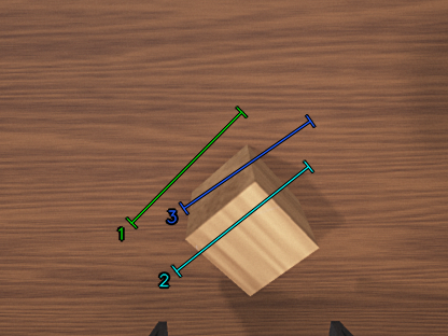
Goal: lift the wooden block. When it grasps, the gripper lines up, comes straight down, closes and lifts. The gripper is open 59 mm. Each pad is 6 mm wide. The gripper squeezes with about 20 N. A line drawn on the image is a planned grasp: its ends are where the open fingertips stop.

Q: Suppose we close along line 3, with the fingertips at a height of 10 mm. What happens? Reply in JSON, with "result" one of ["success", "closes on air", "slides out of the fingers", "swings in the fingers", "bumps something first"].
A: {"result": "success"}
